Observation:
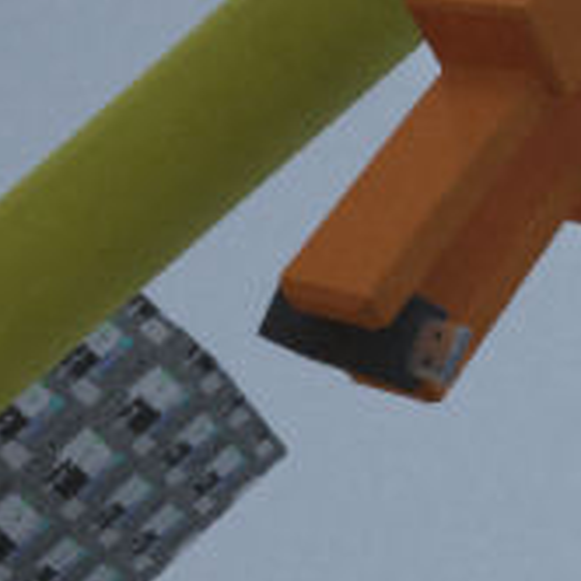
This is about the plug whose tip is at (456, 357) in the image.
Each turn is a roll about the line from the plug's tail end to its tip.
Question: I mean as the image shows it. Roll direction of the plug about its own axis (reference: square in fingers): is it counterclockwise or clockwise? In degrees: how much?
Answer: Counterclockwise, 20 degrees
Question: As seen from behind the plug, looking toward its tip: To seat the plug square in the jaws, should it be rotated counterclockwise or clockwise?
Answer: Counterclockwise
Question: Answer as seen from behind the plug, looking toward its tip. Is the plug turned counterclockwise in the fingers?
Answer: No
